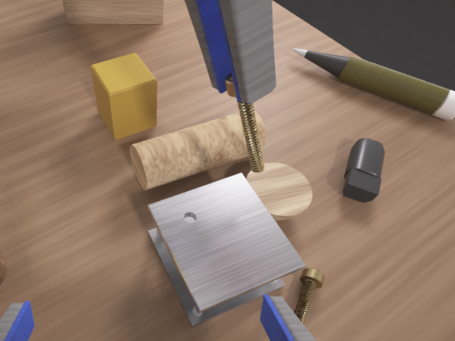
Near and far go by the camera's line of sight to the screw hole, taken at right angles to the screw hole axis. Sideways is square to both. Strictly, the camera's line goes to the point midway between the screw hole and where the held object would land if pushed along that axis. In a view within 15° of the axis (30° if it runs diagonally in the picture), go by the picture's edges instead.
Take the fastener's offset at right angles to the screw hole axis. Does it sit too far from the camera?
Yes.
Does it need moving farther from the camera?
No.
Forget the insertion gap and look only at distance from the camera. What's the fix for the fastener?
Move it toward the camera.
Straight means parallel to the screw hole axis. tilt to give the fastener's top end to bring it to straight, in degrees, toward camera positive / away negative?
+6.7°
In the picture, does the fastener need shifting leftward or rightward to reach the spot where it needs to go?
It needs shifting leftward.
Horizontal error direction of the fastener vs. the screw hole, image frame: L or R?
R
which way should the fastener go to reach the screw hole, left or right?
left
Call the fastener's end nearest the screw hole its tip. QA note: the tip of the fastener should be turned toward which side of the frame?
Left
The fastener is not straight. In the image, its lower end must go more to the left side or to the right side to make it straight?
left
